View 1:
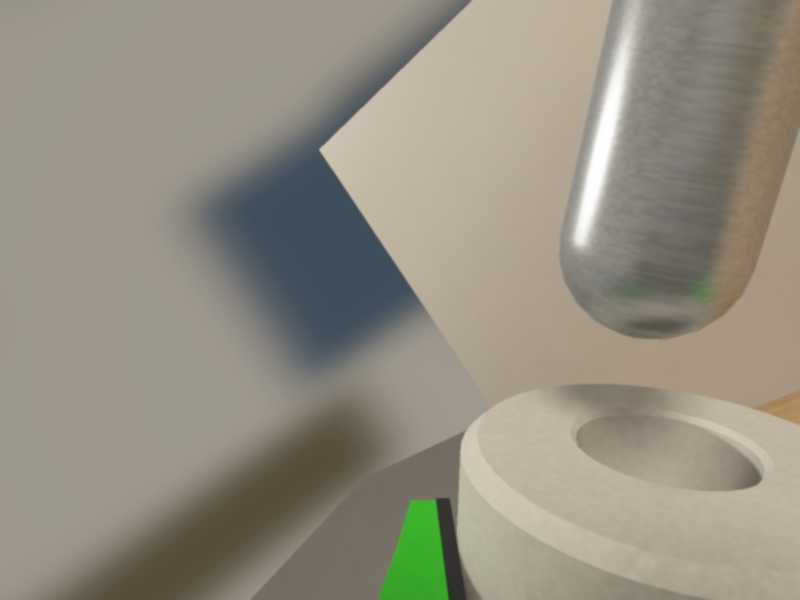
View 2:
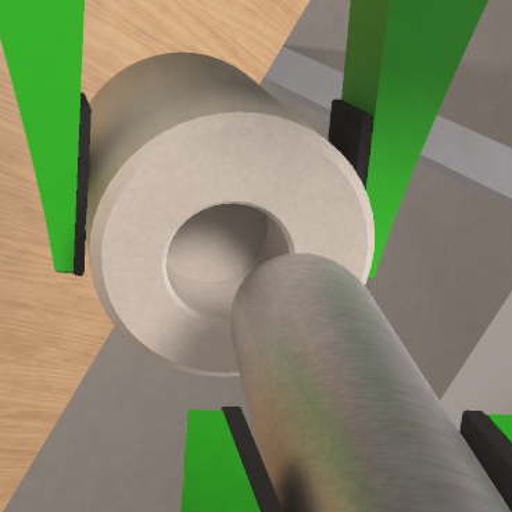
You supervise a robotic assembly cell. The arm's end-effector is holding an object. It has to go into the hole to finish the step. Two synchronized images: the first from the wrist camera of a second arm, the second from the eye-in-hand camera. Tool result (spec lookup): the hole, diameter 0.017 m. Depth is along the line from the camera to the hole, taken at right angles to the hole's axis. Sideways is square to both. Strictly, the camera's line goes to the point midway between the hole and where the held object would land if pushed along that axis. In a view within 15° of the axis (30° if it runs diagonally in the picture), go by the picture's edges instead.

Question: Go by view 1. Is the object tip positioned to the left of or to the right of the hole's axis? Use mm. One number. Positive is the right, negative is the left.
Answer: -4.2
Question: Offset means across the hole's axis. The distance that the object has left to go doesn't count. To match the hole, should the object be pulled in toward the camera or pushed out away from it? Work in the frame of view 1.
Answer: Pushed out
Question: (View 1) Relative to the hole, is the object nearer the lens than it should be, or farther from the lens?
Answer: Nearer
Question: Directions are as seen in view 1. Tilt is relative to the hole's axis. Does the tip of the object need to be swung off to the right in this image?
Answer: Yes.
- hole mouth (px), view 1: (665, 443)
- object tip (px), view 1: (630, 332)
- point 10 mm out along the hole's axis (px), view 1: (677, 346)
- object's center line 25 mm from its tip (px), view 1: (706, 46)
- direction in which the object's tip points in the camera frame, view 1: [-0.15, 0.95, 0.26]
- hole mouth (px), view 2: (228, 263)
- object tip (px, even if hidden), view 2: (291, 296)
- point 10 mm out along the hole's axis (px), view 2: (246, 296)
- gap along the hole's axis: 11.5 mm
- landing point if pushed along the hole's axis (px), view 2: (266, 258)
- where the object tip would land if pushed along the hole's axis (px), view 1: (618, 446)
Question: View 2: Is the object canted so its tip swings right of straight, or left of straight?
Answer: Right
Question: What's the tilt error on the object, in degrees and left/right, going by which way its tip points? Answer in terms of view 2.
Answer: 4.8° right
